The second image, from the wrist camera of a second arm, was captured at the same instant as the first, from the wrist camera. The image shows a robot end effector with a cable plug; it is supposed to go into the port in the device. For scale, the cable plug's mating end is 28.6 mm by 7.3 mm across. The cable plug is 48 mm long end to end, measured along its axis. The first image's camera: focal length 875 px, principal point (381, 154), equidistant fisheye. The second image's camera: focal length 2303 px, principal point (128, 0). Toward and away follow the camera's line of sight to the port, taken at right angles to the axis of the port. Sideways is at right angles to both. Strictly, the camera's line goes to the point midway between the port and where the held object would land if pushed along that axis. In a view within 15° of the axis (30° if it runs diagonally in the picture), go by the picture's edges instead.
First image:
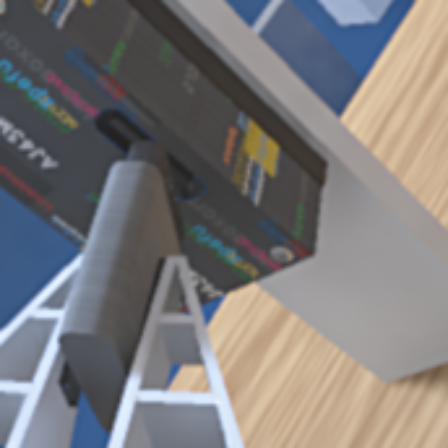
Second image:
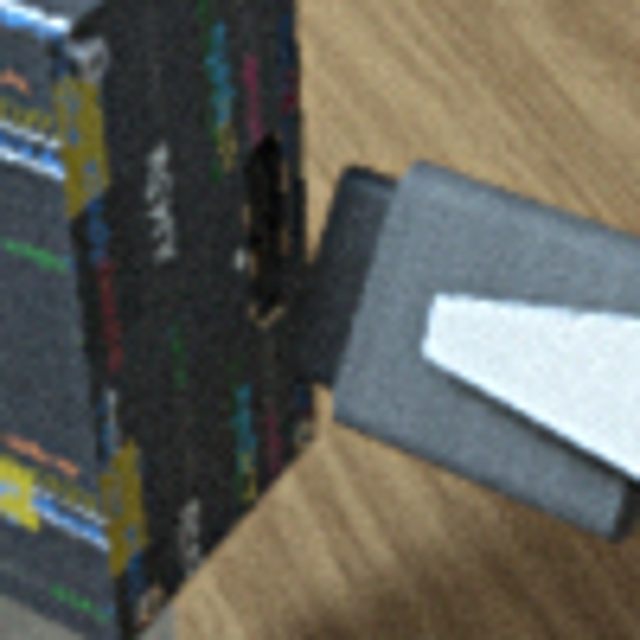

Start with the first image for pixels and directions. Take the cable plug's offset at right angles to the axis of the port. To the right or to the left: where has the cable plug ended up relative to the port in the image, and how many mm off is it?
To the right, 3.9 mm

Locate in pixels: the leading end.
(159, 191)

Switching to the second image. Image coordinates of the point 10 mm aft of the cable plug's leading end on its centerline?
(388, 294)

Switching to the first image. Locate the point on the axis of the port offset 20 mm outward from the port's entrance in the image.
(128, 227)

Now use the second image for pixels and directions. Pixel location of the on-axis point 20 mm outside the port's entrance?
(400, 282)

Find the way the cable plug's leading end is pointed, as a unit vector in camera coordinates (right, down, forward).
[-0.80, -0.27, 0.53]

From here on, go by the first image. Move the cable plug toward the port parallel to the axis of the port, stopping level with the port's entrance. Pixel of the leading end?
(166, 165)

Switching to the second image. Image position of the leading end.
(322, 268)

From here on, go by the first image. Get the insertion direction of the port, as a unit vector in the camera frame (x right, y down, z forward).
[0.03, -0.69, 0.72]

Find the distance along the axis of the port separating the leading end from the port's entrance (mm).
7.6 mm

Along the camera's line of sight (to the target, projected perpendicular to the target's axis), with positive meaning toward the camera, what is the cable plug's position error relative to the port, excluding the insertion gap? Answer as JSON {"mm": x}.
{"mm": -1.2}

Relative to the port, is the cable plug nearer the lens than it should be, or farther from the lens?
Farther

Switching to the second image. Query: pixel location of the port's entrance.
(267, 230)

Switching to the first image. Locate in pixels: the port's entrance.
(150, 156)

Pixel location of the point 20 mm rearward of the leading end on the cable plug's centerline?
(138, 266)

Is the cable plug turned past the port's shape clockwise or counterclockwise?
clockwise

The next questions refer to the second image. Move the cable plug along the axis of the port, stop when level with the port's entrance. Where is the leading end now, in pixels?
(273, 249)

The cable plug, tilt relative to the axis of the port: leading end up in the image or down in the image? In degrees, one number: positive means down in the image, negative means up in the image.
0
